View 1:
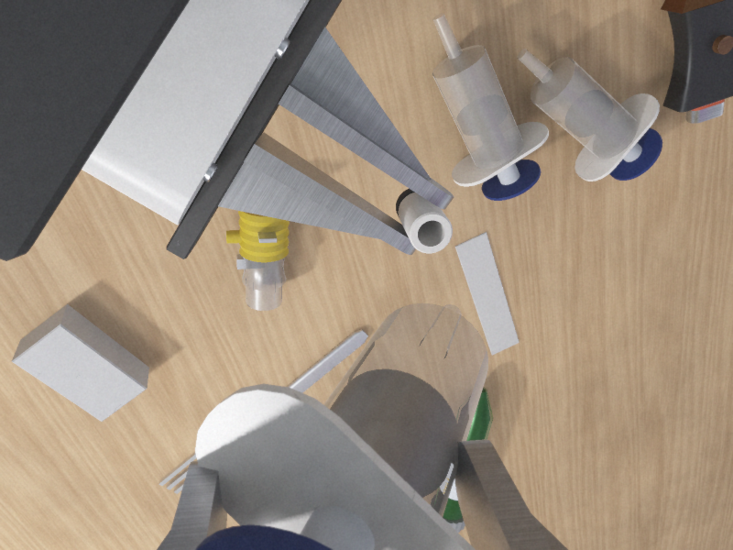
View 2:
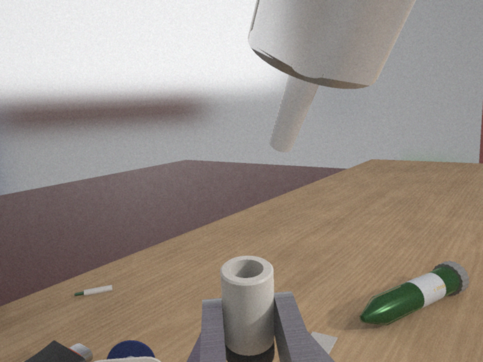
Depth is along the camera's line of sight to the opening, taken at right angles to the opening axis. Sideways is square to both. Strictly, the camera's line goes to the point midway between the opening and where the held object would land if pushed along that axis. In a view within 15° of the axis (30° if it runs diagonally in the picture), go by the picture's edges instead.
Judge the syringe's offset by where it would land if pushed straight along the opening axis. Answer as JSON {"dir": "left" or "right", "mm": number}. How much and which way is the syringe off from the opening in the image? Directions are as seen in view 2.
{"dir": "right", "mm": 7.6}
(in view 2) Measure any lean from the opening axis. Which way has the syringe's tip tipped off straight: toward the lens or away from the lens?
Away from the lens, by 21°.
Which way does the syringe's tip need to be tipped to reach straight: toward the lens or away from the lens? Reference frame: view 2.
Toward the lens, by 21°.
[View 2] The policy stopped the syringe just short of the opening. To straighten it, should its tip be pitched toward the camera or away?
Its tip should be pitched toward the camera.
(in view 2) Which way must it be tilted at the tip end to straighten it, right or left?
right
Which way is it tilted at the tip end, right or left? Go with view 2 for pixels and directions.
left
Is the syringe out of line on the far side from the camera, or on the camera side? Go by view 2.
On the far side from the camera, 6.2 mm.
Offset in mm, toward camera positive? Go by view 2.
-6.2 mm
